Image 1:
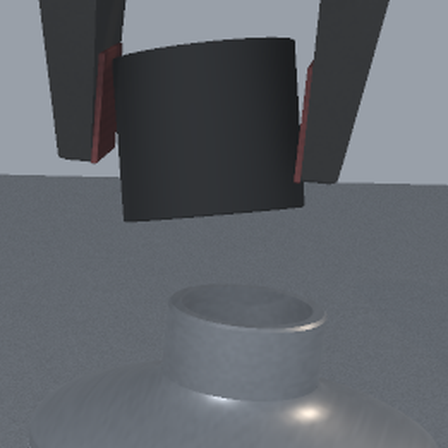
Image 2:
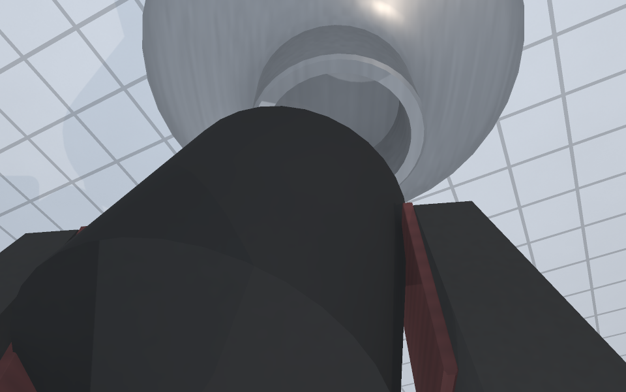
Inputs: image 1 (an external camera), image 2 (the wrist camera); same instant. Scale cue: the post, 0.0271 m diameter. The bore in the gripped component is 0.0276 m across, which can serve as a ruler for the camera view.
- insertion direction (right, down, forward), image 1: [-0.03, 0.94, 0.33]
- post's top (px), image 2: (337, 142)
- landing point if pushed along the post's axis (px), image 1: (204, 302)
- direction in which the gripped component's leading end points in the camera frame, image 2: [0.20, -0.46, 0.86]
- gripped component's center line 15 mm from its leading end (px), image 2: (248, 298)

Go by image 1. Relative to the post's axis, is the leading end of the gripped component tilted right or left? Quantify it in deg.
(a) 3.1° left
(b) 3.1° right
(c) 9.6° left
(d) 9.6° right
d

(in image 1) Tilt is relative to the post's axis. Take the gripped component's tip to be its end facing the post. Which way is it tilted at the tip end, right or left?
right
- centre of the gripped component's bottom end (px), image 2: (287, 221)
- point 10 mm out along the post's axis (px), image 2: (340, 181)
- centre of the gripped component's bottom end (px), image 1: (212, 214)
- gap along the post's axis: 16 mm

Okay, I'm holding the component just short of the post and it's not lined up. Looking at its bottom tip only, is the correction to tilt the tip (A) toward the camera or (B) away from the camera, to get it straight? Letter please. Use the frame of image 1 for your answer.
B

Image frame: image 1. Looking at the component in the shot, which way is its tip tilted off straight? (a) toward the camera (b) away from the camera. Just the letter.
a
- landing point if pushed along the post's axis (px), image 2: (291, 154)
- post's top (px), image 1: (246, 305)
